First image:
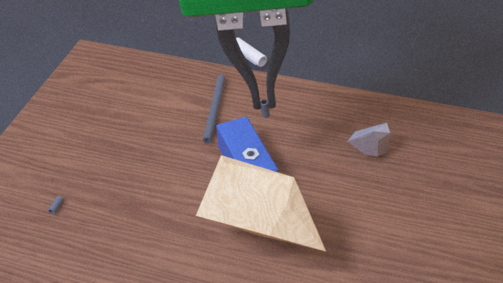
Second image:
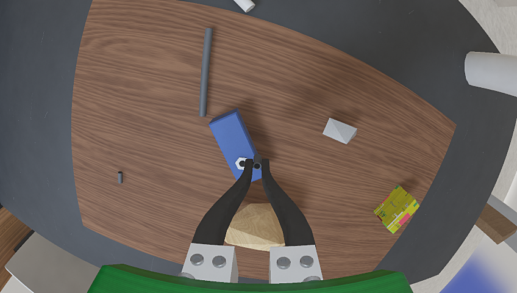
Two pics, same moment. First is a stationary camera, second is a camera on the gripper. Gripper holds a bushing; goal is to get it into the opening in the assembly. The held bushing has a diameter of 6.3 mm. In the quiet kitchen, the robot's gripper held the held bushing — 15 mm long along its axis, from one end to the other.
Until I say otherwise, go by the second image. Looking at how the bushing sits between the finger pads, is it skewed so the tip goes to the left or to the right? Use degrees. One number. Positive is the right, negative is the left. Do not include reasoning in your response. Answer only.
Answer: 0.0
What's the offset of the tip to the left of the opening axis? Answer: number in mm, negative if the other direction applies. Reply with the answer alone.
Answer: -13
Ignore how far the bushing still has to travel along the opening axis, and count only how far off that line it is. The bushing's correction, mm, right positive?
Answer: -13 mm
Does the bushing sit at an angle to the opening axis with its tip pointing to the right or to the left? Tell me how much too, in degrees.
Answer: right, 4.4°
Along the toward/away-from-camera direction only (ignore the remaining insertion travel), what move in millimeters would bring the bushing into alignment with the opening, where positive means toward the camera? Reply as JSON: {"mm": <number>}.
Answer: {"mm": -16}
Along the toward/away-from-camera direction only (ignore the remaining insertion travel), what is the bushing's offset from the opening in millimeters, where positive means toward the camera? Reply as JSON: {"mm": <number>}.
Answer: {"mm": 16}
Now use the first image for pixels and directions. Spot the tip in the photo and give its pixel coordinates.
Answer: [266, 115]
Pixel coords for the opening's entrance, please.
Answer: [250, 153]
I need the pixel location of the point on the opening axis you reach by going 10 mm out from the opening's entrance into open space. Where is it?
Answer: [250, 144]
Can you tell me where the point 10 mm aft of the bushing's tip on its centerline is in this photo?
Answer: [264, 106]
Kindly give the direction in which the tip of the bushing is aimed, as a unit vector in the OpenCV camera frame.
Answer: [0.11, 0.67, 0.74]
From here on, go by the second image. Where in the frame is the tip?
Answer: [257, 157]
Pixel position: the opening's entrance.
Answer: [242, 163]
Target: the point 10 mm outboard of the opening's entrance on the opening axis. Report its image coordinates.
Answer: [242, 168]
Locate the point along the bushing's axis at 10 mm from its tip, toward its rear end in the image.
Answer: [257, 163]
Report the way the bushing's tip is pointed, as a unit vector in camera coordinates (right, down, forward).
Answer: [0.00, -0.39, 0.92]
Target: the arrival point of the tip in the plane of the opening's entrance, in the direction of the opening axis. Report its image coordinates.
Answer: [256, 146]
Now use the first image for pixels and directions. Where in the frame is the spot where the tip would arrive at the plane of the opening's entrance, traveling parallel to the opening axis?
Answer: [266, 138]
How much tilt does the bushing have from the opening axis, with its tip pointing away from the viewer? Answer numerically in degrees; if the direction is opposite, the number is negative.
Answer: 3.9
